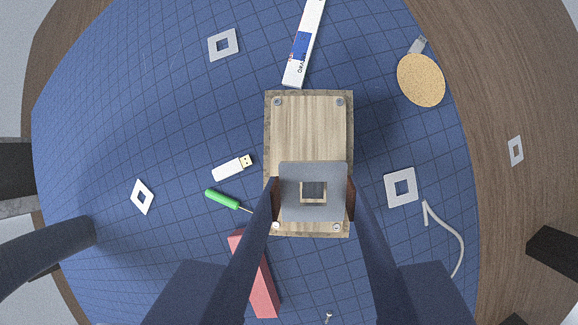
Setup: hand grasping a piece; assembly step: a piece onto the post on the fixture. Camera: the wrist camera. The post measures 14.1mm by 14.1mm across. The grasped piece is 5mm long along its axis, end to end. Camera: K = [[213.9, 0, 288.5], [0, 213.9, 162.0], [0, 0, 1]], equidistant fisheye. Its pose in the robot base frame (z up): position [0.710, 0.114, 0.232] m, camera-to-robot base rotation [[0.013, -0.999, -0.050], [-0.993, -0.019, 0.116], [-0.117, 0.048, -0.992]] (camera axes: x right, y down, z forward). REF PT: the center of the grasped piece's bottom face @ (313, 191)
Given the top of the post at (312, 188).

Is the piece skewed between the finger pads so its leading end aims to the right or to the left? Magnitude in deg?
Can't tell exactly from this view: somewhere between 14° left and 18° right. I'd look again from closer, or from another side.
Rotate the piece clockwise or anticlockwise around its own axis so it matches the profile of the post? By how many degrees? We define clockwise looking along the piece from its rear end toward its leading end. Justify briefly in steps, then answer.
Across its leading end, its midline runs from (281, 191) to (345, 190)
Matched to the post, that would run from (281, 190) to (345, 191)
So it's rolled about 2° anticlockwise
Final answer: Clockwise, 2°
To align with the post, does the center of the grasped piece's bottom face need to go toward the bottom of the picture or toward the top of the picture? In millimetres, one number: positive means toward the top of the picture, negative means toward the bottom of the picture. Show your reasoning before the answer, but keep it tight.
Leading end at (313, 191), post at (312, 188)
Gap along the axis ≈ 8.8 mm
Pushed straight on, it lands at (313, 188)
Its miss has a component of 0.4 px toward the bottom of the picture
Scale that way ≈ 1.52 px/mm
Offset = 0.4 / 1.52 = 0.3 mm
Final answer: 0.3
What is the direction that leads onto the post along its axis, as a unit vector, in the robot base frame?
[0.00, 0.00, -1.00]
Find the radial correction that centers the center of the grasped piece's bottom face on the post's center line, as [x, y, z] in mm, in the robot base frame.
[0.2, 0.1, 0.0]
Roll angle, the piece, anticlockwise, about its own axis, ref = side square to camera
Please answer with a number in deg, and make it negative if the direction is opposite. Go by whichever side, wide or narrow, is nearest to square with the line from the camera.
0
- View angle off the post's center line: 10°
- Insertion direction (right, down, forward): [0.12, -0.05, 0.99]
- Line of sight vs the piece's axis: 26°
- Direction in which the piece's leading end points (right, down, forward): [0.10, -0.31, 0.94]
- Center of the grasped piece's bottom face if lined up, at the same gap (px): (312, 190)
